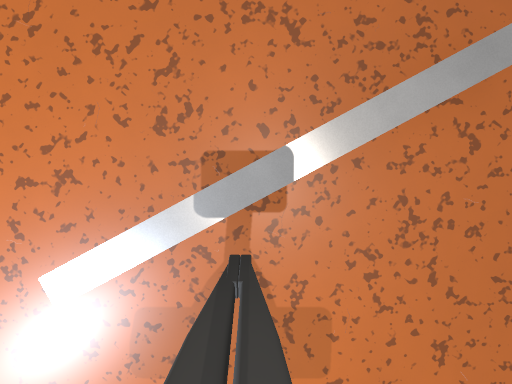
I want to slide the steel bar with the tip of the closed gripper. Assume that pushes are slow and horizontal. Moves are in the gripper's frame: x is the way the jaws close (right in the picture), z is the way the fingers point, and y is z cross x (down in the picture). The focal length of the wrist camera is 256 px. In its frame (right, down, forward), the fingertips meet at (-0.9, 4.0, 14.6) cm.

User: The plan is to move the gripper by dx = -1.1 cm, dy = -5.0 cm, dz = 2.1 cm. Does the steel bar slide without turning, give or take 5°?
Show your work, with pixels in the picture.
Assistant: The push goes from (240, 262) to (220, 166).
In the picture, it goes mostly up.
The center of mass is at (276, 170).
The push's line passes left of the center of mass.
Pushing up, left of the center of mass, turns it clockwise.
Answer: No

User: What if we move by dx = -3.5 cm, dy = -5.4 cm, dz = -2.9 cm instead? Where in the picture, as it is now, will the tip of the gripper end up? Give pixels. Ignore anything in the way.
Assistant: (139, 199)

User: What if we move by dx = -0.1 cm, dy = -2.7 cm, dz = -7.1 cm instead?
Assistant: (220, 353)

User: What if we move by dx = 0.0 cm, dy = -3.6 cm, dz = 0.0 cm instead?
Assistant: (238, 206)

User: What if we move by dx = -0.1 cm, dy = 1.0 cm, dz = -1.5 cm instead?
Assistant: (238, 295)

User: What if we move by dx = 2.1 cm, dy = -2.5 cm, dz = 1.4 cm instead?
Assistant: (277, 210)
